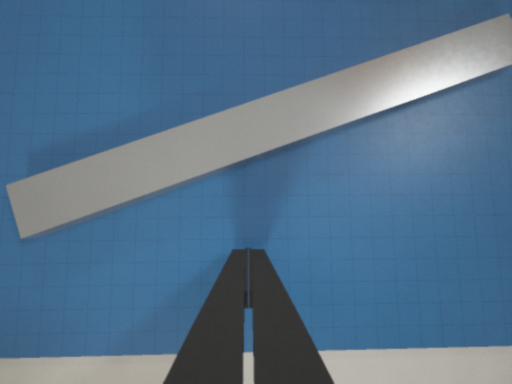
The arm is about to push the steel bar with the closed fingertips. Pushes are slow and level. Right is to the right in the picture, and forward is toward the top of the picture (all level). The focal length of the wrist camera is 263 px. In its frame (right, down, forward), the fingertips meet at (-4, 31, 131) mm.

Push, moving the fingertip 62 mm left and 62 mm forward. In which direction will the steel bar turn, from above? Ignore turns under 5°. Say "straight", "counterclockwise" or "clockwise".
clockwise
